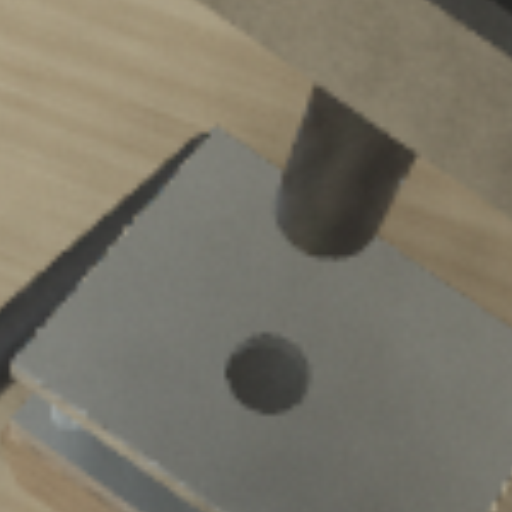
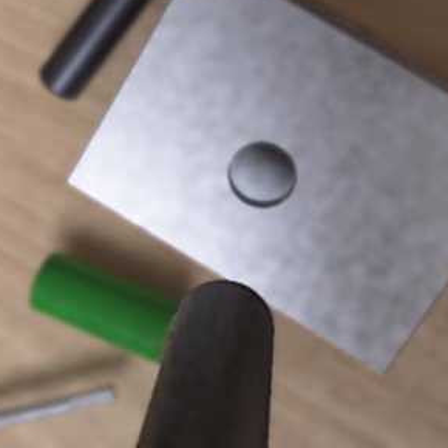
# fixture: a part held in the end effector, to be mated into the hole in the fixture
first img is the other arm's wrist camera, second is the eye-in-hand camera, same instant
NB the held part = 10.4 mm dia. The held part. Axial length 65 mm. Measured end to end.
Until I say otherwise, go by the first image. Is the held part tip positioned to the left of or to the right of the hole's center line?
Left

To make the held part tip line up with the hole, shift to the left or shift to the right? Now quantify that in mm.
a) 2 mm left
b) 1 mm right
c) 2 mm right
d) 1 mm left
b

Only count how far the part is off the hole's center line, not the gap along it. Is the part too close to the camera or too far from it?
Too close

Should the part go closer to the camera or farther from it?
Farther

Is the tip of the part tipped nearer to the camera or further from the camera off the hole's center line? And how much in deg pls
0 deg
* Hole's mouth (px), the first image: (268, 373)
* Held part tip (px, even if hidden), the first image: (326, 214)
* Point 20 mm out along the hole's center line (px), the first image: (293, 314)
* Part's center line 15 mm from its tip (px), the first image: (357, 140)
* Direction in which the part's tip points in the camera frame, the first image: [-0.23, 0.46, 0.85]
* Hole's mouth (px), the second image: (262, 175)
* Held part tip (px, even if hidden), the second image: (225, 322)
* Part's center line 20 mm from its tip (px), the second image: (208, 417)
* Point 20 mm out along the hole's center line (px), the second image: (256, 211)
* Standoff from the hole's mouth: 52 mm
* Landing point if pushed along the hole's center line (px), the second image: (250, 192)
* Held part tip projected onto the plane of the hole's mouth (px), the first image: (253, 393)

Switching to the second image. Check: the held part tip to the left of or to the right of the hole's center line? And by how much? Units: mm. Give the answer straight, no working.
Left, 1 mm

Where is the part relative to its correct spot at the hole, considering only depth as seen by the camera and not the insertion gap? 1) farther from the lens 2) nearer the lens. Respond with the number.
1
